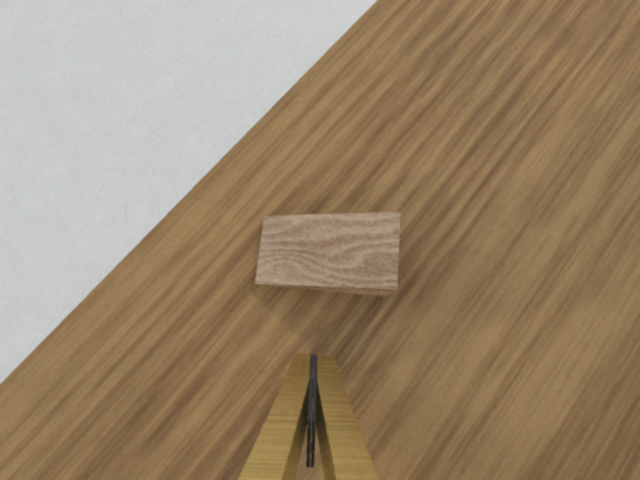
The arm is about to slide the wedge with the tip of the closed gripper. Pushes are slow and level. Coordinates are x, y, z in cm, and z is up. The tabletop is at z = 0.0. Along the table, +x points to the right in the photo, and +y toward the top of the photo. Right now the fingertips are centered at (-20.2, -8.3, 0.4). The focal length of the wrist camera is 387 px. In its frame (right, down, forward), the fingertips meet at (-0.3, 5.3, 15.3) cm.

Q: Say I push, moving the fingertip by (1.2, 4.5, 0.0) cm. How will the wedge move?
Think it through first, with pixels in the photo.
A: The push goes from (313, 373) to (341, 261).
In the photo, it goes mostly up.
The center of mass is at (341, 253).
The push's line passes through the center of mass.
Pushing up, through the center of mass, slides it with almost no turn.
Answer: It slides along with almost no turn.

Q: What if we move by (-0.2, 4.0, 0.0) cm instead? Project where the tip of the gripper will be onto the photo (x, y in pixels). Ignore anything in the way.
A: (308, 272)
